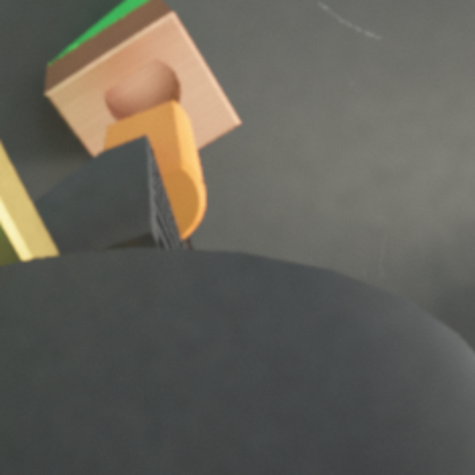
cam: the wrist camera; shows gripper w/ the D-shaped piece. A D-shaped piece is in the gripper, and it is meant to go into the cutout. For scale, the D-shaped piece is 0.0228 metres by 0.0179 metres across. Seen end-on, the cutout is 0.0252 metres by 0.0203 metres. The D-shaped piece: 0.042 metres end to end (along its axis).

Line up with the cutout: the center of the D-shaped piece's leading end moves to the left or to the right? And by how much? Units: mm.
2.5 mm right
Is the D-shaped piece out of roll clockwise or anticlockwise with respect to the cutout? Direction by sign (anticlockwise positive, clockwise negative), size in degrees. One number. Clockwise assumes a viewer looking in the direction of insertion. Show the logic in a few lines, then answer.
Across its tip, its midline runs from (114, 146) to (184, 119)
Matched to the cutout, that would run from (117, 151) to (181, 114)
So it's rolled about 10° clockwise
Answer: -10
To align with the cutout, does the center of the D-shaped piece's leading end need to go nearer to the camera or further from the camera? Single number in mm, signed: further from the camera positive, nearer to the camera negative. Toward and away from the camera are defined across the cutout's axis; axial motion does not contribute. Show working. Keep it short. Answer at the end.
Tip at (148, 132), cutout at (143, 94)
Gap along the axis ≈ 37.7 mm
Pushed straight in, it lands at (133, 89)
Its miss has a component of 7.7 px nearer to the camera
Scale that way ≈ 2.89 px/mm
Offset = 7.7 / 2.89 = 2.7 mm
Answer: 2.7
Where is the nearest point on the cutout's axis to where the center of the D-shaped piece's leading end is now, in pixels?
(160, 138)
